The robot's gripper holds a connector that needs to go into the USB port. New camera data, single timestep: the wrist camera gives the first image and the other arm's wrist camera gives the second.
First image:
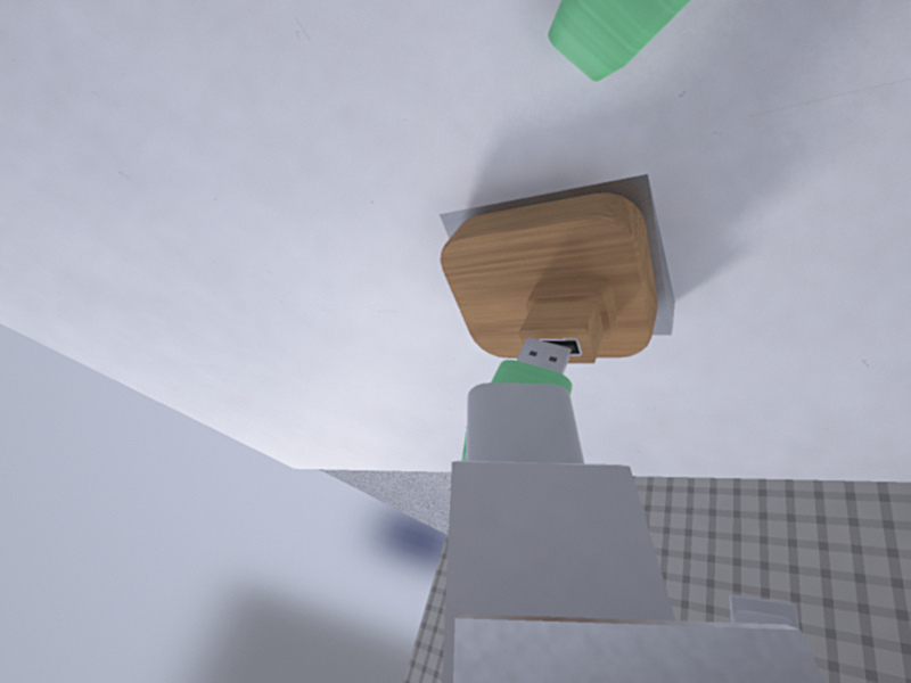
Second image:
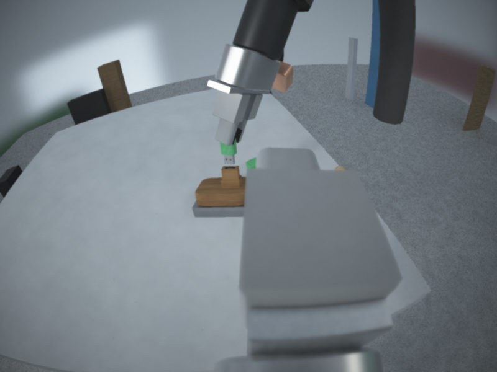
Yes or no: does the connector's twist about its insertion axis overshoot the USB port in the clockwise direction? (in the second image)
Yes
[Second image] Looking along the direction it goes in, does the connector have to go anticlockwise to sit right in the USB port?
Yes
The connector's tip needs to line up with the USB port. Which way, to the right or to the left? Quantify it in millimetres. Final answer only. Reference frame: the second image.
0 mm
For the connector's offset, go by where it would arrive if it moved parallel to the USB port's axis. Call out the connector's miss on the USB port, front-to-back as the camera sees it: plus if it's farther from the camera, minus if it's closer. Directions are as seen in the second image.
+3 mm
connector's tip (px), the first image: (548, 348)
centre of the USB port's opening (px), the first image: (556, 347)
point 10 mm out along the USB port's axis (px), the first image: (546, 371)
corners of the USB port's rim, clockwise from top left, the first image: (532, 340), (576, 339), (580, 354), (537, 354)
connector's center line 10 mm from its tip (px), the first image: (537, 373)
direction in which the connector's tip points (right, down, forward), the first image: [0.40, -0.63, 0.66]
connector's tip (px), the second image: (229, 163)
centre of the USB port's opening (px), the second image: (230, 167)
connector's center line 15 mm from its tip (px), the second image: (228, 151)
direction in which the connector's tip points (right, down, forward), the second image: [0.06, 0.91, 0.41]
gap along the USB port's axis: 4 mm
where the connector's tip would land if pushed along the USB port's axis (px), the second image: (230, 166)
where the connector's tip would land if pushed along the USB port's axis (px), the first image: (552, 338)
